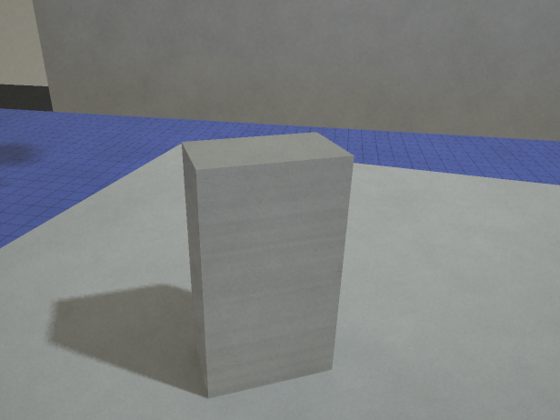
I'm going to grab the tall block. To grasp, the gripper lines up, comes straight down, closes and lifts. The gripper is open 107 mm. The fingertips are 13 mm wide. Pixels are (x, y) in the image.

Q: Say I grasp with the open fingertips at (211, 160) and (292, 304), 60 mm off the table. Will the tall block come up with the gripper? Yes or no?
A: Yes
